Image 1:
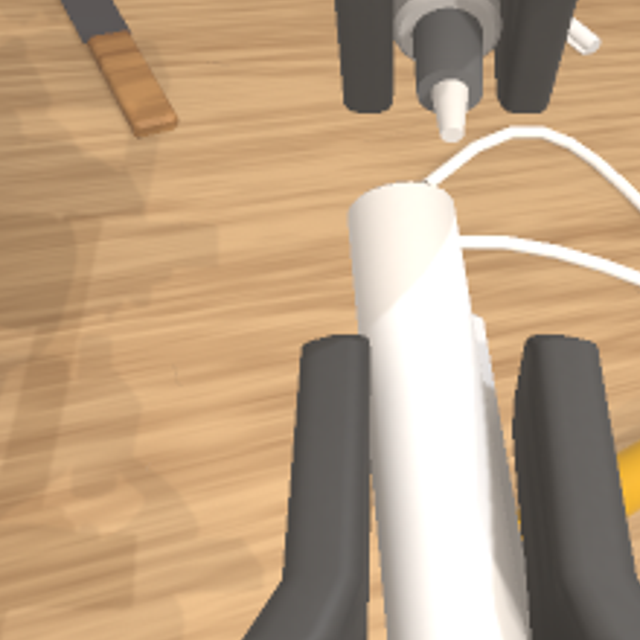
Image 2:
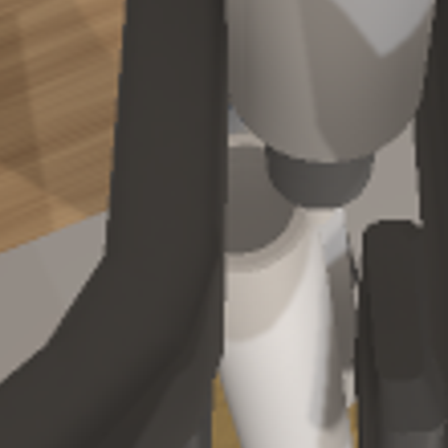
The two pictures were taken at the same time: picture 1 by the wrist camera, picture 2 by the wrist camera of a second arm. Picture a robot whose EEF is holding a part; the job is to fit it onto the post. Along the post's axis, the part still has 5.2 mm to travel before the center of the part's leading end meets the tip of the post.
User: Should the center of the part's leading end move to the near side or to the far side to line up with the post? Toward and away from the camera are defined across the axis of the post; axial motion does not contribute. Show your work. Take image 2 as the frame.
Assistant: Image 2: leading end at (241, 197), post at (316, 209)
Image 1: leading end at (400, 209), post at (451, 135)
Let g be the gap along the axis, d the offset away from image 2's camera, and s the offset to the right in image 2
s ≈ -4.6 mm
In image 2 it looks -0.3 mm out along the axis: 0.51 g - 0.86 d - 0.05 s = -0.3
In image 1 it looks 6.2 mm out along the axis: 0.76 g + 0.65 d + 0.03 s = 6.2
Solving: g = 5.2 mm, d = 3.7 mm
Answer: Near side
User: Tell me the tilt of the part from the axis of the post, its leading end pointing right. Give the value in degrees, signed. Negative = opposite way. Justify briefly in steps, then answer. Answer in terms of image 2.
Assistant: Leading end at (241, 197)
30 mm back along its center line: (283, 380)
If it were straight, that would be at (241, 412)
The difference has a component of 41.3 px right
At about 12.83 px/mm, that's 41.3 / 12.83 = 3.2 mm
Its back end leans asin(3.2 / 30) = 6° that way, so its leading end points left
Answer: -6
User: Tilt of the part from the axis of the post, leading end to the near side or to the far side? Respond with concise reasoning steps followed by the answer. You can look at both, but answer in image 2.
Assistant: Leading end at (241, 197)
30 mm back along its center line: (283, 380)
If it were straight, that would be at (241, 412)
The difference has a component of 30.4 px to the far side
At about 13.47 px/mm, that's 30.4 / 13.47 = 2.3 mm
Its back end leans asin(2.3 / 30) = 4° that way, so its leading end points to the near side
Answer: Near side
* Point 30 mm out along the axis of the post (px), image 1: (466, 475)
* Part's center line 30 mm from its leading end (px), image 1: (448, 574)
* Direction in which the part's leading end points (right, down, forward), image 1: [-0.11, -0.84, 0.52]
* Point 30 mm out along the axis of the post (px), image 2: (301, 434)
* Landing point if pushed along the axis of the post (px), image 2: (241, 150)
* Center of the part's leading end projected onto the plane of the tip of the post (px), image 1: (400, 162)
